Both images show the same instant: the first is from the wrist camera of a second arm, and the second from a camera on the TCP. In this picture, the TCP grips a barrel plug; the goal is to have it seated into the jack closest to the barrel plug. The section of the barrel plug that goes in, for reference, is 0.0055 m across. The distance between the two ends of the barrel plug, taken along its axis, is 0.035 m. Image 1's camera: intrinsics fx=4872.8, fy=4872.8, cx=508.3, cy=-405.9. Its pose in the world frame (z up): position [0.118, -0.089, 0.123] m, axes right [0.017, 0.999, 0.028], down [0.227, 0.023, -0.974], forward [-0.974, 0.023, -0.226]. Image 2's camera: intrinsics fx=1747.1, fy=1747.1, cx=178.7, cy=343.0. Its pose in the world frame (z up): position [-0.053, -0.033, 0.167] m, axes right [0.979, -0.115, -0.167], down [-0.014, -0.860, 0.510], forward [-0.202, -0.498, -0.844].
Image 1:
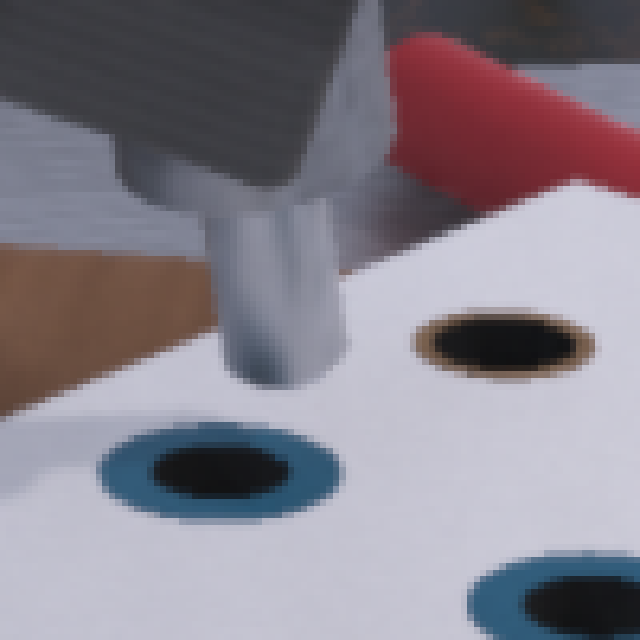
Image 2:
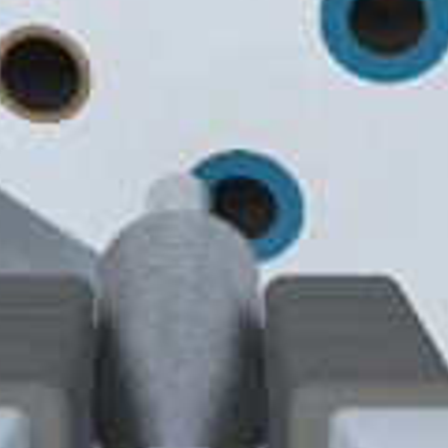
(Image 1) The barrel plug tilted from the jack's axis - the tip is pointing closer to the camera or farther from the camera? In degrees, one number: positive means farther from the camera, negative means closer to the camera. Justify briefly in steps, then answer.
If it were straight, the barrel plug would be seen about 68° from end-on
It's seen about 60° from end-on
Its back end leans 68 - 60 = 8° closer to the camera, so its tip points farther from the camera
=> 8
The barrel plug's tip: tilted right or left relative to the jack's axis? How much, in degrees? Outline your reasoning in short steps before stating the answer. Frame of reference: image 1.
Tip at (287, 367)
10 mm back along its center line: (258, 166)
If it were straight, that would be at (291, 150)
The difference has a component of 33.4 px left
At about 23.29 px/mm, that's 33.4 / 23.29 = 1.4 mm
Its back end leans asin(1.4 / 10) = 8° that way, so its tip points right
=> 8° right
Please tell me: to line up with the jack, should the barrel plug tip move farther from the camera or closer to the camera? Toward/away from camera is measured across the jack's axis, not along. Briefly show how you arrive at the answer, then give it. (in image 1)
Image 1: tip at (287, 367), jack at (220, 472)
Image 2: tip at (179, 196), jack at (241, 208)
Let g be the gap along the axis, d the offset away from image 1's camera, and s the offset to the right in image 1
s ≈ 2.8 mm
In image 1 it looks 4.5 mm out along the axis: 0.92 g + 0.4 d = 4.5
In image 2 it looks -5.1 mm across the axis (right is positive): -0.92 d - 0.38 s = -5.1
Solving: g = 3.0 mm, d = 4.4 mm
=> closer
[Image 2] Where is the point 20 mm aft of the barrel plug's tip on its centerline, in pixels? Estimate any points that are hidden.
(179, 350)
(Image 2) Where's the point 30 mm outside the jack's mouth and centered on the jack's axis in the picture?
(181, 405)
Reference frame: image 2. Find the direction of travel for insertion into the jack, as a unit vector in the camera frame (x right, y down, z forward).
[0.17, -0.51, 0.84]
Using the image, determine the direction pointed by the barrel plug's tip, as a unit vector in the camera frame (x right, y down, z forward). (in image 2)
[0.00, -0.62, 0.79]
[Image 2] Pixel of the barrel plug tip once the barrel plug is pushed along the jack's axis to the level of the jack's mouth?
(185, 180)
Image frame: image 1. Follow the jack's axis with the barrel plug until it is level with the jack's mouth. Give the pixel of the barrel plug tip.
(286, 433)
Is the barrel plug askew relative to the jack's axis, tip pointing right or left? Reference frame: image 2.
left
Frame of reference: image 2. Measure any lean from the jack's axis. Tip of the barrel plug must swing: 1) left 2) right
2
